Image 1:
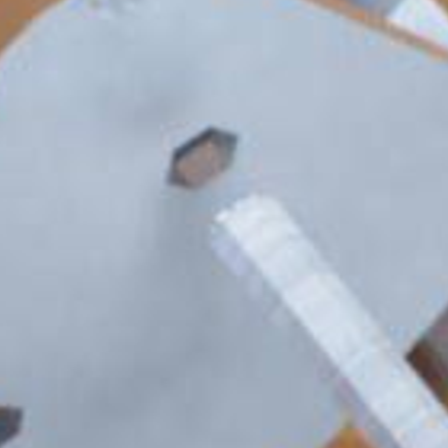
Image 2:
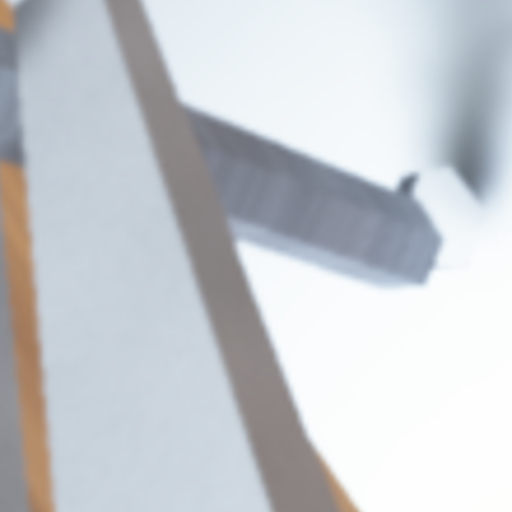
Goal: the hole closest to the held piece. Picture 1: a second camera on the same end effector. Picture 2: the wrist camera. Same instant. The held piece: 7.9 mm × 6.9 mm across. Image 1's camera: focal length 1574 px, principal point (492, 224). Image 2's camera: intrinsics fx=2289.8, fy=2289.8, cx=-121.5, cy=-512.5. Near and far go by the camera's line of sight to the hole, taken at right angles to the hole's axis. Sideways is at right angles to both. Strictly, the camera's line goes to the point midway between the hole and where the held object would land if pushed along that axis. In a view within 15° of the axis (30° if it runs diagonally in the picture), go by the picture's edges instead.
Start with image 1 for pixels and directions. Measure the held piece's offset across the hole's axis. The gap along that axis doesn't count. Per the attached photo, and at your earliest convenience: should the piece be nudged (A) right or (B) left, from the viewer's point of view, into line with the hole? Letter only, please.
A

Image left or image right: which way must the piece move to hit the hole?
Image right

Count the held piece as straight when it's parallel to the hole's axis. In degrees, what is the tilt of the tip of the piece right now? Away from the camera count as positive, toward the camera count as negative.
-15°

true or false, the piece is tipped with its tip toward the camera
true

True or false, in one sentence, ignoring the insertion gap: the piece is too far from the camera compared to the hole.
False, it is not too far from the camera.

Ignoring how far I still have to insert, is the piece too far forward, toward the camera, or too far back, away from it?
It's too far forward.
